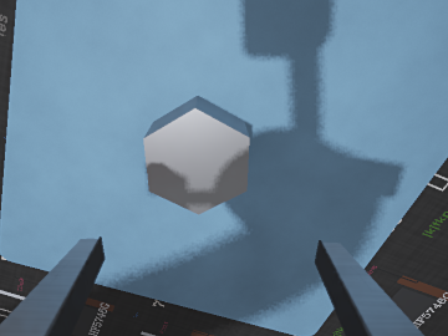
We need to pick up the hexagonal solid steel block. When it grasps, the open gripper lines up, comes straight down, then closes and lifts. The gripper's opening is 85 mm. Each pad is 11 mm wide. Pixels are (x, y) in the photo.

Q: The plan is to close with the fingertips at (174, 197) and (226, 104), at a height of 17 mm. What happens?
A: It's held firmly, and lifts cleanly.
